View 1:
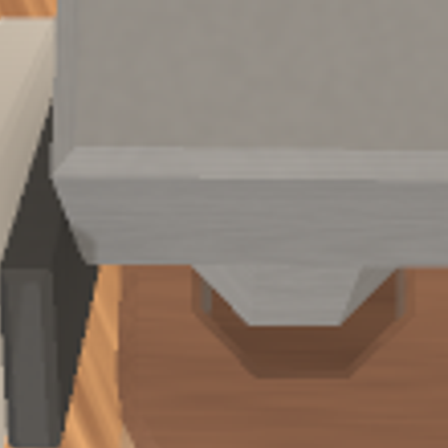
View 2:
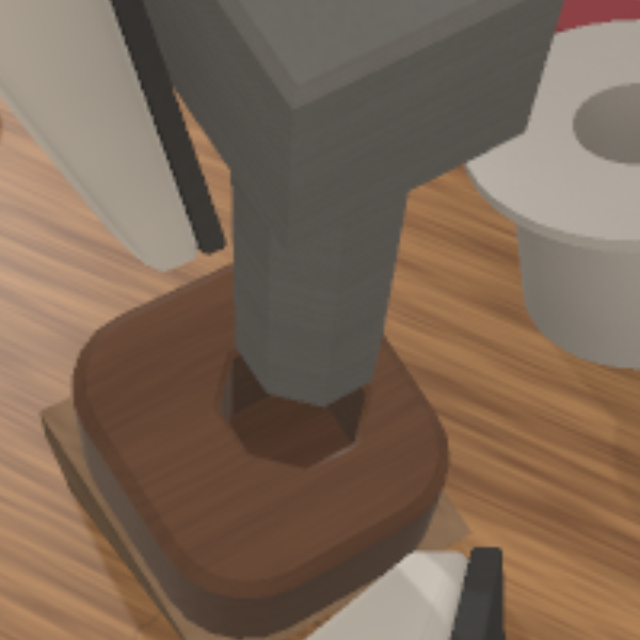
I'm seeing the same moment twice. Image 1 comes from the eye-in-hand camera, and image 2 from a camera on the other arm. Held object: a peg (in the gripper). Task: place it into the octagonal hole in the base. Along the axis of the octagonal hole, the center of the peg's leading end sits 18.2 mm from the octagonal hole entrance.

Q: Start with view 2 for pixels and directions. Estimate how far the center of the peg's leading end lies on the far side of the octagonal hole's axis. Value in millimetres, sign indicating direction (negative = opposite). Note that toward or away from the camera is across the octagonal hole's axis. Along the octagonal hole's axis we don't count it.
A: -0.1
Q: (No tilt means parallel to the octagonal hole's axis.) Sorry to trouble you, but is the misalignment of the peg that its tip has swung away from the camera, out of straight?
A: Yes
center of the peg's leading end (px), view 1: [294, 221]
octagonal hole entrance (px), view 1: [304, 266]
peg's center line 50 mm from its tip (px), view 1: [326, 53]
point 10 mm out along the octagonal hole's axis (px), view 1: [304, 248]
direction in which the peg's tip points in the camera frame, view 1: [-0.08, 0.22, 0.97]
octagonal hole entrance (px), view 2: [293, 398]
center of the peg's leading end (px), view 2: [310, 338]
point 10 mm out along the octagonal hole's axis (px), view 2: [297, 365]
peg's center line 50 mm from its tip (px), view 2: [329, 105]
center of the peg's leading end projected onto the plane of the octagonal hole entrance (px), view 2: [302, 401]
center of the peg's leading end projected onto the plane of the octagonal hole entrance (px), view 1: [295, 257]
